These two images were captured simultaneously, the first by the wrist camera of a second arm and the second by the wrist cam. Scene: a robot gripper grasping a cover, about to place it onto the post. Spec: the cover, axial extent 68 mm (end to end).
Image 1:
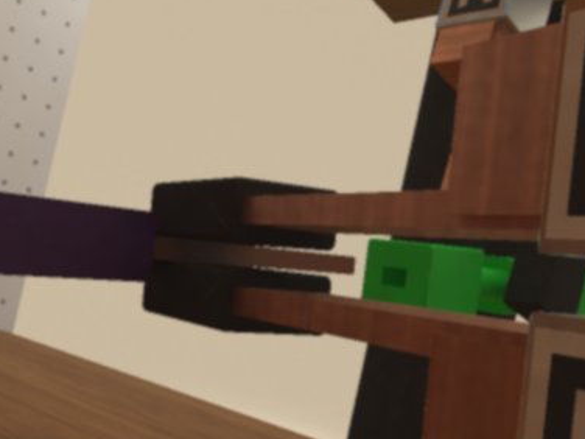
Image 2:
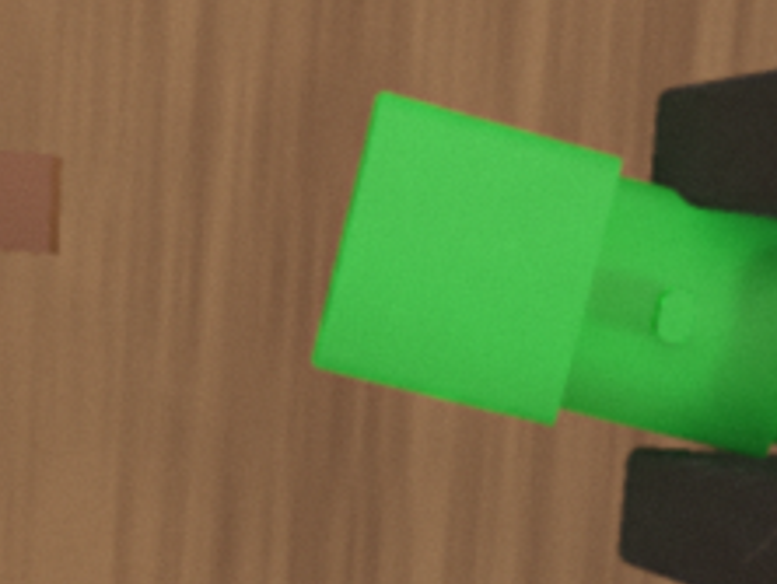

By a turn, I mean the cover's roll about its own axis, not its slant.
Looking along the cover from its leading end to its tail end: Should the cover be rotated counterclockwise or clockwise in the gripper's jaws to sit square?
counterclockwise
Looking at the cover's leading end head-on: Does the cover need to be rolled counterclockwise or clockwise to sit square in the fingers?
counterclockwise
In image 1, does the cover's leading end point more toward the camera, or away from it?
toward
